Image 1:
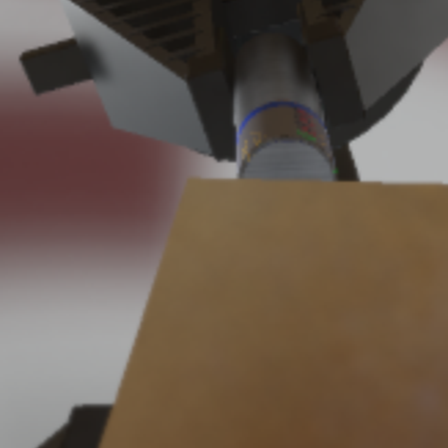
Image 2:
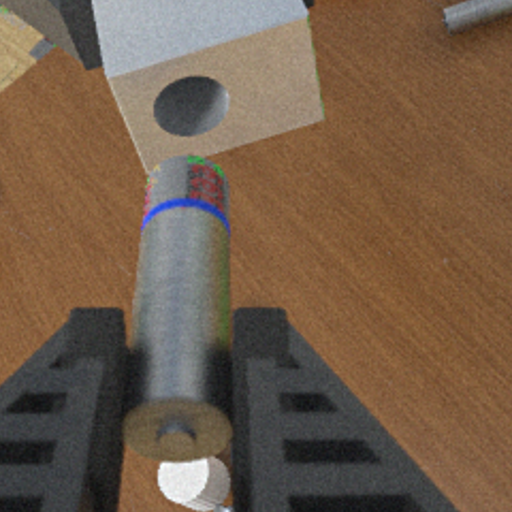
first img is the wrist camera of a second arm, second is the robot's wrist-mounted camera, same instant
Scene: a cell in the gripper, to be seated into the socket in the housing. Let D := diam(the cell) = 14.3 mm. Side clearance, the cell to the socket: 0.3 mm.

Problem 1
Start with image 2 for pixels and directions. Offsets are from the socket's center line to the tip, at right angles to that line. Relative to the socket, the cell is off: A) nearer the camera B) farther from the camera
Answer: A
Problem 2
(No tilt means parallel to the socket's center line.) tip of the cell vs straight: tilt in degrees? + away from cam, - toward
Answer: +9.2°
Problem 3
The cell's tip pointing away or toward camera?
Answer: away
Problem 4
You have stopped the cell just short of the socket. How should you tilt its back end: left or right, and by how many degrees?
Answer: Right, 10.4°
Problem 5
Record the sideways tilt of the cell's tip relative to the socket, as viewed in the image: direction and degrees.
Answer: Right, 10.4°
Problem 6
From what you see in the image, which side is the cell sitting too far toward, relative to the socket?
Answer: The left
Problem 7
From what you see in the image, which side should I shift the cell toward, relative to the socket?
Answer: The right
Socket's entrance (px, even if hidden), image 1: (304, 271)
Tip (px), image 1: (287, 182)
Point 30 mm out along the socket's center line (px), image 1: (323, 143)
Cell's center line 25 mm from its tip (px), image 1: (279, 118)
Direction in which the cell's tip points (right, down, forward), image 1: [0.13, 0.48, -0.87]
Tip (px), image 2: (188, 186)
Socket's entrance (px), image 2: (191, 107)
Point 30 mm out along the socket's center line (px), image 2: (224, 219)
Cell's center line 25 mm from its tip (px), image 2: (183, 290)
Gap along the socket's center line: 21 mm
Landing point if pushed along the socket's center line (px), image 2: (168, 110)
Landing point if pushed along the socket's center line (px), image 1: (269, 276)
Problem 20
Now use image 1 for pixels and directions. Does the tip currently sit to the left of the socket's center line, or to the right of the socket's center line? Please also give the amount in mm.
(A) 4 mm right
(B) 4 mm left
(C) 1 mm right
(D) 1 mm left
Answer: B
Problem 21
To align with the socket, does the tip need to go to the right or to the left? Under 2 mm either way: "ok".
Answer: Right
